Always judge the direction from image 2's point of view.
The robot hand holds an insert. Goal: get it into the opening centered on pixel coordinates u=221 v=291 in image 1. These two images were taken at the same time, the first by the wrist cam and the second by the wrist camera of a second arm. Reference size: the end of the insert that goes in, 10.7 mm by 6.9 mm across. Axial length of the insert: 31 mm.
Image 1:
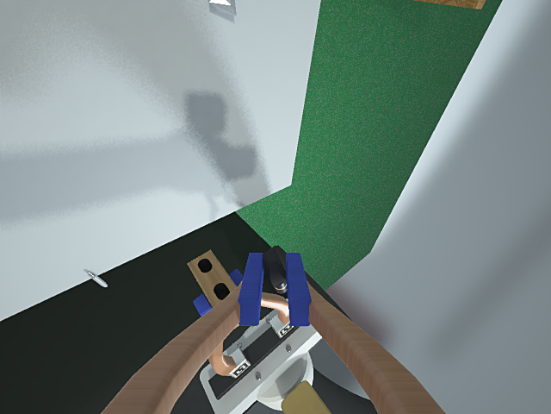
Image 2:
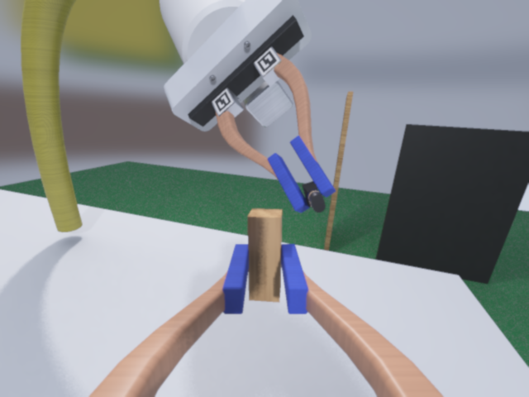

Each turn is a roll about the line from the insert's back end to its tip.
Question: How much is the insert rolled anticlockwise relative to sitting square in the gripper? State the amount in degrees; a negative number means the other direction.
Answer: -20.4

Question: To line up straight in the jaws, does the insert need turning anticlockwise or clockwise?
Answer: Anticlockwise
